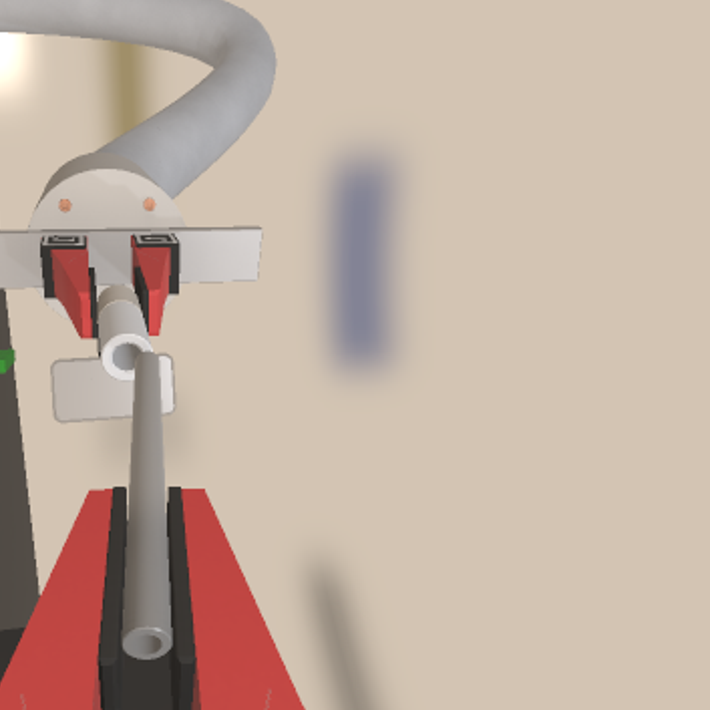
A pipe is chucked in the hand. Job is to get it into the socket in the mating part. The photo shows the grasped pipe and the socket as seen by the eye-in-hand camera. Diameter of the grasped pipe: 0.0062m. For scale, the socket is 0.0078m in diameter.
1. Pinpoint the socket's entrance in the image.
[127, 358]
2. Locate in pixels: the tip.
[147, 362]
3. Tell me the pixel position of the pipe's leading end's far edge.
[149, 372]
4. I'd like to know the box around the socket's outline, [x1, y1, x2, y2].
[112, 344, 142, 371]
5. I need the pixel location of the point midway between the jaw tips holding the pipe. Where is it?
[147, 521]
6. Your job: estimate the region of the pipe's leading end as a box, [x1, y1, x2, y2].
[135, 351, 159, 372]
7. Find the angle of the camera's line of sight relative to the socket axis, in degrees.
27°
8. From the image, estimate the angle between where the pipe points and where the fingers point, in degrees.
0°
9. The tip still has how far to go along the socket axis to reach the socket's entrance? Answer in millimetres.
2.7 mm
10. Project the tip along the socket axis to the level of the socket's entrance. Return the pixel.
[146, 357]
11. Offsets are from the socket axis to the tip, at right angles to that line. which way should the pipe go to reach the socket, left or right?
left
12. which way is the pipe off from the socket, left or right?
right
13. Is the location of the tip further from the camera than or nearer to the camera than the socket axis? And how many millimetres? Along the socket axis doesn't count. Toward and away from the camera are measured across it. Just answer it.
Further, 0.8 mm
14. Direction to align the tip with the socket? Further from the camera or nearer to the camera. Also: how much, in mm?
Nearer, 0.8 mm
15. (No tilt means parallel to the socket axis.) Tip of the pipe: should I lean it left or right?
Left.
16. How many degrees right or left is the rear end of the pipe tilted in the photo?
7° left.
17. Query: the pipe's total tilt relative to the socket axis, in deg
7°
